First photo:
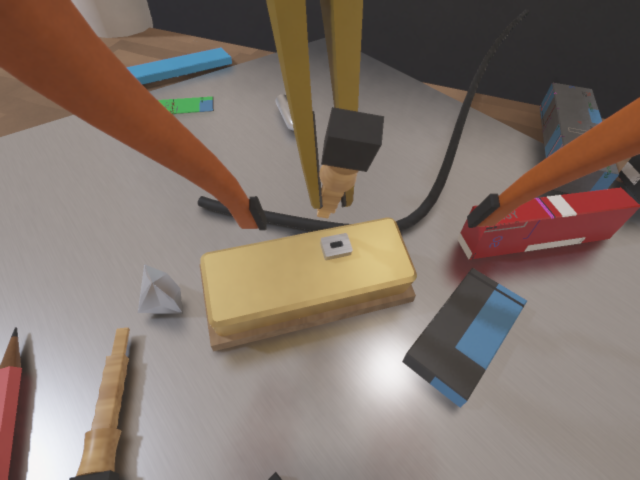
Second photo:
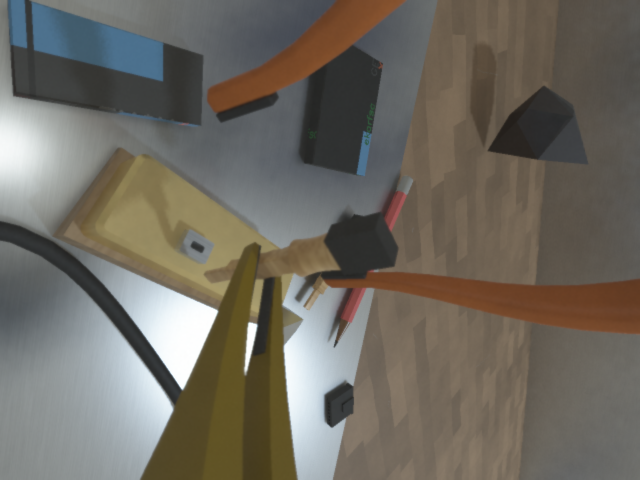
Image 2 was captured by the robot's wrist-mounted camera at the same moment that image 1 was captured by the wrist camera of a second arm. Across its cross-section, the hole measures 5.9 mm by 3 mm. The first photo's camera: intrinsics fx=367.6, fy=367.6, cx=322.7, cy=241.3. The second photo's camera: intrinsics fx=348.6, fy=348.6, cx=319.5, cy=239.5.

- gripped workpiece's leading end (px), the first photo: (322, 215)
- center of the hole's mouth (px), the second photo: (197, 247)
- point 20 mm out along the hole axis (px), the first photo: (343, 221)
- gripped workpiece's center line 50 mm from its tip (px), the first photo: (342, 164)
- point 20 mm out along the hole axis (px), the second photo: (227, 246)
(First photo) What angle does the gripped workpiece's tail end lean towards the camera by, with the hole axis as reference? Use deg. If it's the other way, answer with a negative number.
12.7
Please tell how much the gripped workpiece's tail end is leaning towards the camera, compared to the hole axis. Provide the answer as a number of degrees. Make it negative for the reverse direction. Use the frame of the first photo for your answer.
12.7
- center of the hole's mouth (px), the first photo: (336, 244)
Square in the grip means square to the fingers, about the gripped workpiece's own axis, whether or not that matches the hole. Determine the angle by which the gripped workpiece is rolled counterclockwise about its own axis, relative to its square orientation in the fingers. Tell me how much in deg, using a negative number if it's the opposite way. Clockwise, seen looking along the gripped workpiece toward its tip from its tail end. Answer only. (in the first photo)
-13.6
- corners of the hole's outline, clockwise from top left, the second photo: (193, 240), (205, 247), (202, 253), (189, 246)
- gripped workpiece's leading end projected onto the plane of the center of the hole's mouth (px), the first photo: (320, 226)
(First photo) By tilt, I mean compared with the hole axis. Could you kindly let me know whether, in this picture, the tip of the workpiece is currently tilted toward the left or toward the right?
The tip is tilted toward the left.
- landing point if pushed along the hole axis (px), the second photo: (195, 276)
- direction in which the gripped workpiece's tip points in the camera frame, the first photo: [-0.11, 0.23, 0.97]
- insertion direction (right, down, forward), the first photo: [-0.10, 0.45, 0.89]
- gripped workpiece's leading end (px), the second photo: (208, 277)
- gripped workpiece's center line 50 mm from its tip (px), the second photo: (321, 253)
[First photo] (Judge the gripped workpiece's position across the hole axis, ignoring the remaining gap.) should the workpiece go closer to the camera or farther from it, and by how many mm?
closer to the camera, 7.1 mm
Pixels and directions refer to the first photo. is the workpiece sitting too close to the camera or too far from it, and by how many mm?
too far from the camera, 7.1 mm
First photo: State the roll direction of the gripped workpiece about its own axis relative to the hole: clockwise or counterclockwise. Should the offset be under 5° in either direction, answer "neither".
clockwise
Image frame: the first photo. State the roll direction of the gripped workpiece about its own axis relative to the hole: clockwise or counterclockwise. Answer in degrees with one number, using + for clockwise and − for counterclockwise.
20.8
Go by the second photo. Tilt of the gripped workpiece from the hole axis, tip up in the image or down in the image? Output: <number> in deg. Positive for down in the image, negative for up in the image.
10.9
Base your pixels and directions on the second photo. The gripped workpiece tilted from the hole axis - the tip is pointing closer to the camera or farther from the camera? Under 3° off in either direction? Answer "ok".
closer
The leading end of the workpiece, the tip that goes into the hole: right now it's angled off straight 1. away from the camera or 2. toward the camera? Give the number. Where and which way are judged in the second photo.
2
